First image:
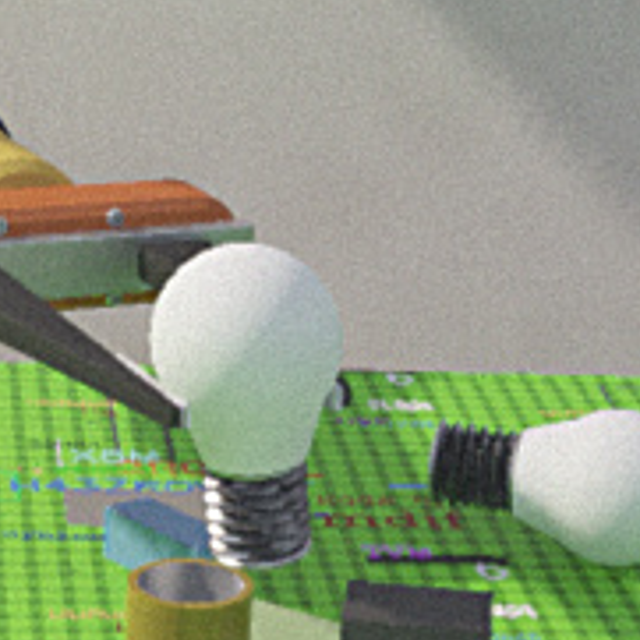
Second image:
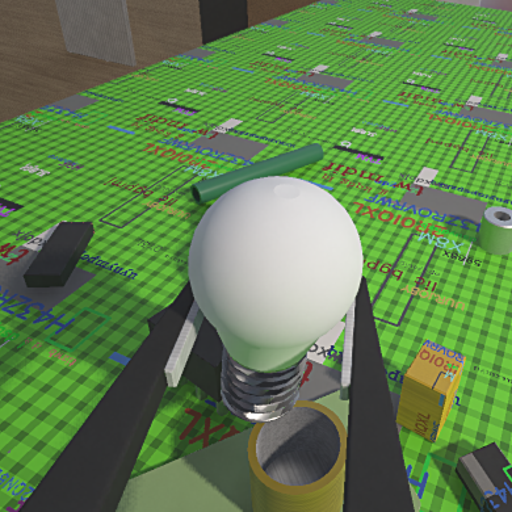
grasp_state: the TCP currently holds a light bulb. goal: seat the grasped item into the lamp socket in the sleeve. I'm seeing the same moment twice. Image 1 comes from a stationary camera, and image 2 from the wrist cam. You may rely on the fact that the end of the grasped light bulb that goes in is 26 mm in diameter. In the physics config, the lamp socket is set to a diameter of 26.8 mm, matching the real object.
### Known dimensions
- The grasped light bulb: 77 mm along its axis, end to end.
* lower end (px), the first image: (261, 550)
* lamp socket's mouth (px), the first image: (190, 582)
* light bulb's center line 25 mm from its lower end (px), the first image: (255, 457)
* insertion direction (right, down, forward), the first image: [-0.08, 0.88, 0.46]
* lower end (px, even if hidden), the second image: (260, 389)
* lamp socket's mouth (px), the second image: (298, 443)
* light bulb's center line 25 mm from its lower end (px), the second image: (267, 336)
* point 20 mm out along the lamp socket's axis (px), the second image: (299, 404)
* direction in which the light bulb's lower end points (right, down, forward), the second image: [-0.18, 0.83, 0.53]
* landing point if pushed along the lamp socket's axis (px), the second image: (261, 410)
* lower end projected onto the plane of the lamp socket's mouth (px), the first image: (259, 591)
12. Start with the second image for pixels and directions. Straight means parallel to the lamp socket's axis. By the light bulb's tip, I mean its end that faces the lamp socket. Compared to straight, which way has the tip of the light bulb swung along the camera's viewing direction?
Away from the camera
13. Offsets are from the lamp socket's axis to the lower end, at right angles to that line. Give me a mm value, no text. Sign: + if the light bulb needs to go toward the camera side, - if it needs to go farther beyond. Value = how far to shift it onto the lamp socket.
13.2
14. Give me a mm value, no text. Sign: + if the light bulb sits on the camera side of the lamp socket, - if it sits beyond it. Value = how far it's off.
-13.2
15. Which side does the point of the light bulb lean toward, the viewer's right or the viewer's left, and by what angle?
The viewer's left, 7°
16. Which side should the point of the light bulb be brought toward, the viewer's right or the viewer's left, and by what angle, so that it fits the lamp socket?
The viewer's right, 7°
